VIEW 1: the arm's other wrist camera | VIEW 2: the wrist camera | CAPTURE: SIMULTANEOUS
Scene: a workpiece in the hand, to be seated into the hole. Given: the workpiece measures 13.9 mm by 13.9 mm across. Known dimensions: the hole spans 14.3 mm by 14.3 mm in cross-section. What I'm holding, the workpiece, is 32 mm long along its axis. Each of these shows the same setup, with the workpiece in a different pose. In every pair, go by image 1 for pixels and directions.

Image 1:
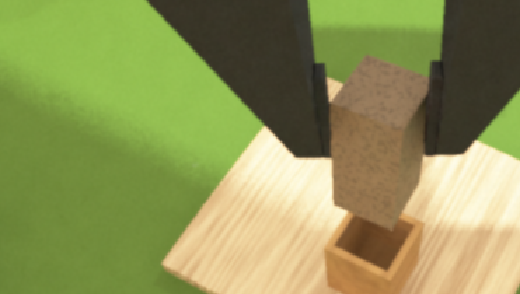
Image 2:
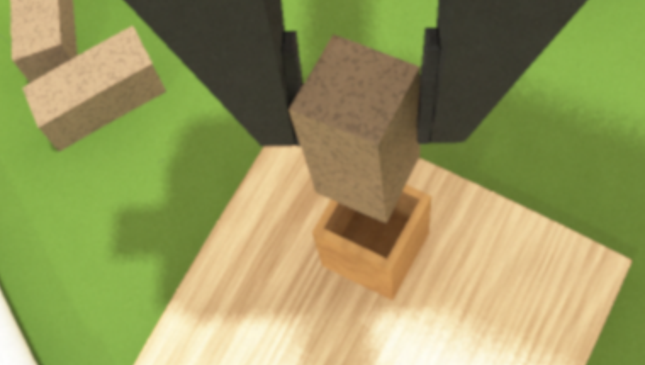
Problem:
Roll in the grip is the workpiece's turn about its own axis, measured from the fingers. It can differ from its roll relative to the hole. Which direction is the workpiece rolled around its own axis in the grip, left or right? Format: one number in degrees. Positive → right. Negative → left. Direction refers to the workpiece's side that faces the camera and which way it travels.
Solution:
-27

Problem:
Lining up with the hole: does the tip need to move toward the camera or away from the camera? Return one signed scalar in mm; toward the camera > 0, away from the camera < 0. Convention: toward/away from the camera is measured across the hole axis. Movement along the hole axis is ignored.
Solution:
0.0

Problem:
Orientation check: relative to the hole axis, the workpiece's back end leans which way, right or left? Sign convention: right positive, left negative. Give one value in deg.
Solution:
1

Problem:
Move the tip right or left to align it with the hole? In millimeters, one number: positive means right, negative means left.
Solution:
0.0

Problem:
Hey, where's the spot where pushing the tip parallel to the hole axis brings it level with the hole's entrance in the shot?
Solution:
(374, 235)

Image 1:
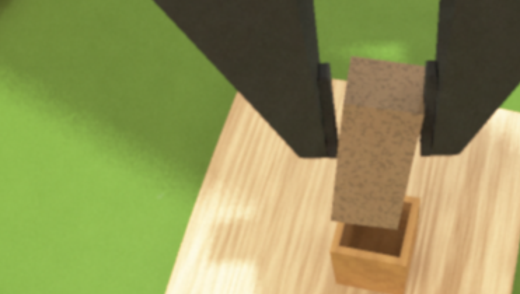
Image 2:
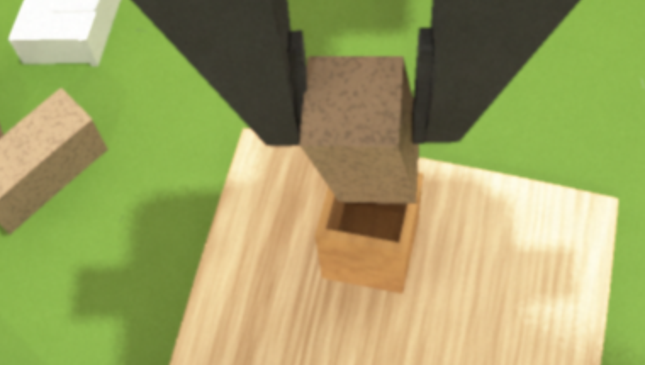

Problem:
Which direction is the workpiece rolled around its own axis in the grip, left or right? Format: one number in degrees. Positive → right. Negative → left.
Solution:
-5

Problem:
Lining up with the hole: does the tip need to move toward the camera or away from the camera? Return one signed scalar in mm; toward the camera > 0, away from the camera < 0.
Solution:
-0.6

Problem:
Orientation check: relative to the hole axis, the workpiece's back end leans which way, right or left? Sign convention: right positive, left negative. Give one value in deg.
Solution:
8

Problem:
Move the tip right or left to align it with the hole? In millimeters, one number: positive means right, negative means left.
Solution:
1.8

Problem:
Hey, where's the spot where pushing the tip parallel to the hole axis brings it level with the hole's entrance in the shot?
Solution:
(368, 226)

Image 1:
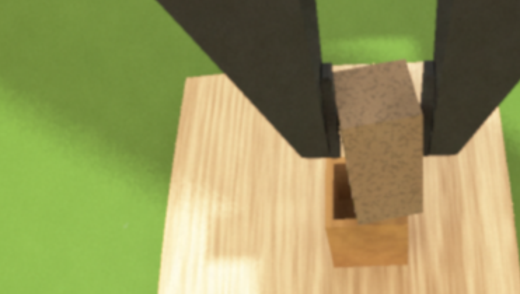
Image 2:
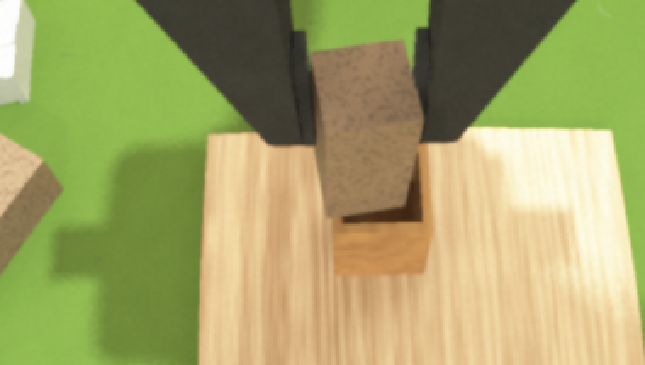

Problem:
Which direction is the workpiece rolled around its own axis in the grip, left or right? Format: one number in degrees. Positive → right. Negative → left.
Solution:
10

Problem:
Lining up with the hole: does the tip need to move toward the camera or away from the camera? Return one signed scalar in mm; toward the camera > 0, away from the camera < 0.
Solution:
-1.6

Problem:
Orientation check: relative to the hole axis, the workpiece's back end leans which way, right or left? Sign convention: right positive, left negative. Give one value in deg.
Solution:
-2

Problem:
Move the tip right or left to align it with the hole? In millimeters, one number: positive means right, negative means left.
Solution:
-4.0

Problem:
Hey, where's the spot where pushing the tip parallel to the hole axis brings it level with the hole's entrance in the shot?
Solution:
(384, 194)

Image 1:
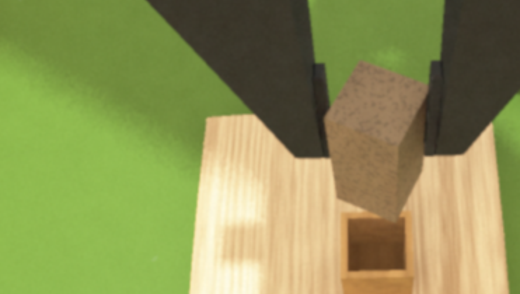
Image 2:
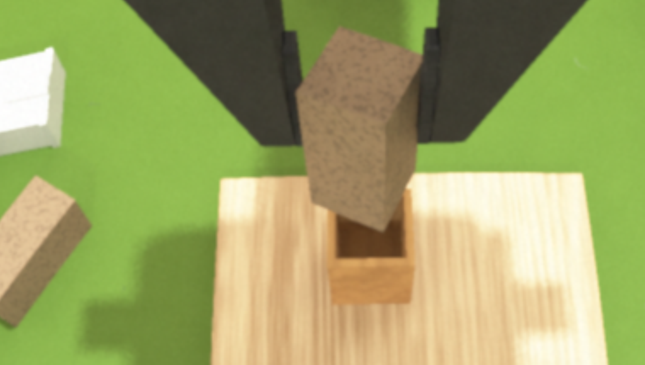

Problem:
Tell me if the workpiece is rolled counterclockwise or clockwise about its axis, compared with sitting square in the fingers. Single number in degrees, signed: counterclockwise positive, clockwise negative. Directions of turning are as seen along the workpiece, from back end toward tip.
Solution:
-26

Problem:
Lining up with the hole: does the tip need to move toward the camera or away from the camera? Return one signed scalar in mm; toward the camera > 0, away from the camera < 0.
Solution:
3.8

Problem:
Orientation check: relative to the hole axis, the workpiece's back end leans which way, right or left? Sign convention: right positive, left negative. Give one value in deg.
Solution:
0

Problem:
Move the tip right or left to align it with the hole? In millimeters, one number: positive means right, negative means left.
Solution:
-1.2

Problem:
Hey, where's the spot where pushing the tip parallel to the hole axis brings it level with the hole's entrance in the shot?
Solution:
(380, 229)
